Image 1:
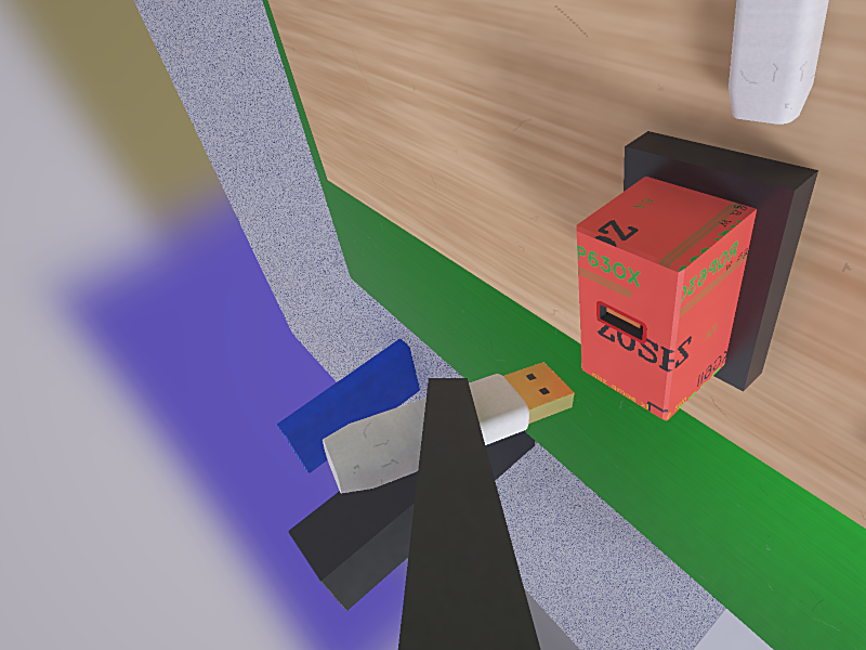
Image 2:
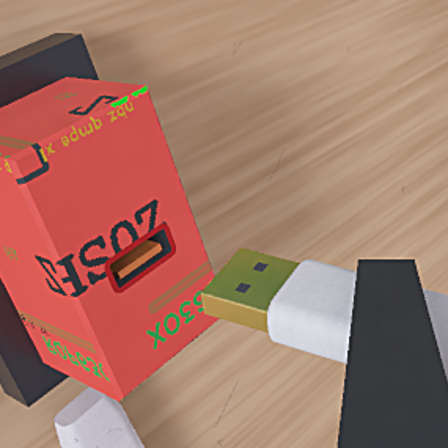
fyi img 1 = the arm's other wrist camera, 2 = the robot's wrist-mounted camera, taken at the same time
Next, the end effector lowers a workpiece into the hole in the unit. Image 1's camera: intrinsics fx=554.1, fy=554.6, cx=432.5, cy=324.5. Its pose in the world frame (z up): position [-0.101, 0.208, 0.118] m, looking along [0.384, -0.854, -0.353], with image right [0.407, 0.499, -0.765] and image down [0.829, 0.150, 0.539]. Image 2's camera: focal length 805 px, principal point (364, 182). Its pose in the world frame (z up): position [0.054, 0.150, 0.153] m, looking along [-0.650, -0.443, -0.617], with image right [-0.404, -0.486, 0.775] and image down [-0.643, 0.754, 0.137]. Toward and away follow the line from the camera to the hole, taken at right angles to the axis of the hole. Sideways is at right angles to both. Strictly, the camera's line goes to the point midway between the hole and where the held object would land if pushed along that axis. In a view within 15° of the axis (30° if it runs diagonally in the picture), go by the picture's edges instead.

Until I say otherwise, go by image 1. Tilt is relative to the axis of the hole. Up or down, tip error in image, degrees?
Down 17.4°

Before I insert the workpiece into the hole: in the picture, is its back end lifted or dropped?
Lifted

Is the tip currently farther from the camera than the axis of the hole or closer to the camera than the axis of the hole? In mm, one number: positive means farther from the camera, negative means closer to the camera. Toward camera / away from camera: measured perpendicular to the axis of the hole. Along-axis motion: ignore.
1

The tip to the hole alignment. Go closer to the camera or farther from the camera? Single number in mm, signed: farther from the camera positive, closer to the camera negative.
-1

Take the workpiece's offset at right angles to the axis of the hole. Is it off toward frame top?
No

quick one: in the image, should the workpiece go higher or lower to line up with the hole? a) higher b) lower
a
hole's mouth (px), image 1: (620, 322)
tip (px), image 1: (558, 383)
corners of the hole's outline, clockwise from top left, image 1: (599, 303), (643, 325), (642, 340), (599, 318)
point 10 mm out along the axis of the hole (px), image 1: (593, 344)
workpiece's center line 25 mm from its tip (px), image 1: (460, 419)
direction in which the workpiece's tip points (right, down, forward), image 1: [0.91, -0.27, 0.32]
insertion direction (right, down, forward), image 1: [0.76, -0.54, 0.35]
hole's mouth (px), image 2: (141, 257)
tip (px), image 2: (222, 279)
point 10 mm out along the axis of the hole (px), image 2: (177, 269)
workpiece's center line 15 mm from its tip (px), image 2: (306, 303)
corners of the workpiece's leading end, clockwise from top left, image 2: (240, 246), (243, 267), (203, 314), (199, 292)
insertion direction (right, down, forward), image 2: [-0.77, -0.14, 0.62]
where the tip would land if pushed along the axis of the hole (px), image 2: (134, 251)
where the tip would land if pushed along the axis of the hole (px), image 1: (623, 328)
